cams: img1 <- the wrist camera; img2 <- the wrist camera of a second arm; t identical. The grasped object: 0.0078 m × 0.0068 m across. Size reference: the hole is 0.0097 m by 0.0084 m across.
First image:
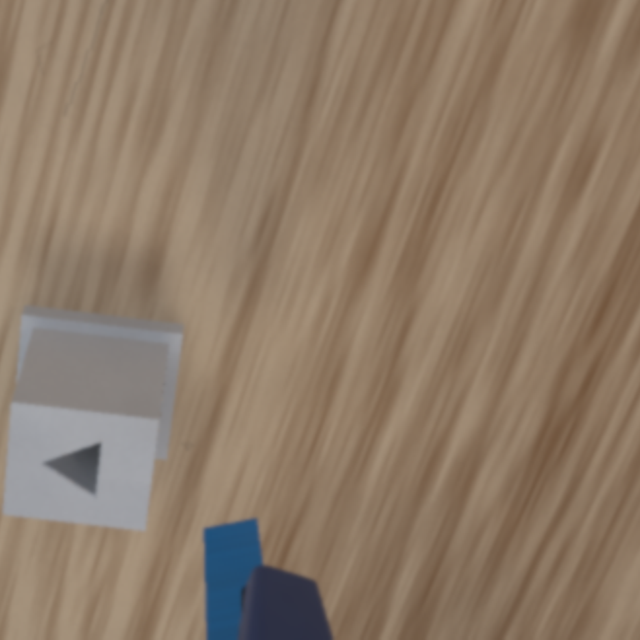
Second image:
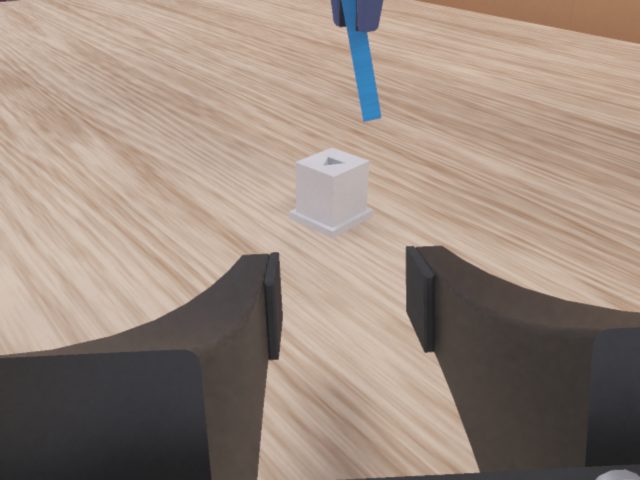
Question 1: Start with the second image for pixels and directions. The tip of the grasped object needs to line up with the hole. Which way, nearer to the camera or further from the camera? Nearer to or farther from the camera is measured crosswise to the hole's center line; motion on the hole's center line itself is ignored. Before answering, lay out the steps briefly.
The second image: leading end at (371, 119), hole at (332, 161)
The first image: leading end at (233, 537), hole at (79, 467)
Let g be the gap along the axis, d the offset away from the second image's camera, and s the offset to the right in the second image
s ≈ 15.1 mm
In the second image it looks 17.6 mm out along the axis: 0.92 g + 0.39 d - 0.01 s = 17.6
In the first image it looks 5.6 mm out along the axis: 0.58 g - 0.56 d + 0.59 s = 5.6
Solving: g = 11.7 mm, d = 18.0 mm
=> nearer
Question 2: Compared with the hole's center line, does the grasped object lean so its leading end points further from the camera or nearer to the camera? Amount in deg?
12 deg nearer
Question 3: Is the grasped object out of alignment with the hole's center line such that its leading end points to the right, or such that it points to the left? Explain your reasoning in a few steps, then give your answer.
Leading end at (371, 119)
30 mm back along its center line: (358, 45)
If it were straight, that would be at (376, 45)
The difference has a component of 17.2 px to the left
At about 2.53 px/mm, that's 17.2 / 2.53 = 6.8 mm
Its tail end leans asin(6.8 / 30) = 13° that way, so its leading end points to the right
=> right
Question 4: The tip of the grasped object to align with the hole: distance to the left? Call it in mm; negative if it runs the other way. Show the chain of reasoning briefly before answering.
Leading end at (371, 119), hole at (332, 161)
Gap along the axis ≈ 11.7 mm
Pushed straight in, it lands at (370, 146)
Its miss has a component of 36.7 px to the right
Scale that way ≈ 2.43 px/mm
Offset = 36.7 / 2.43 = 15.1 mm
=> 15.1
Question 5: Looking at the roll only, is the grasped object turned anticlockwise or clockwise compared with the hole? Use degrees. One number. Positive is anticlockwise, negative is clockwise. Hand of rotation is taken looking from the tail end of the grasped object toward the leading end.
-12
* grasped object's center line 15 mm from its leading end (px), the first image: (236, 576)
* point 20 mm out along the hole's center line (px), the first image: (62, 552)
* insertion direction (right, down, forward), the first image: [0.01, -0.40, 0.91]
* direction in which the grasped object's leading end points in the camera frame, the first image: [-0.04, -0.11, 0.99]
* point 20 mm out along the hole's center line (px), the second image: (334, 113)
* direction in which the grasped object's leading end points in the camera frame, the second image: [0.20, 0.94, 0.29]
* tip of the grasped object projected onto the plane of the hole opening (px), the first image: (235, 488)
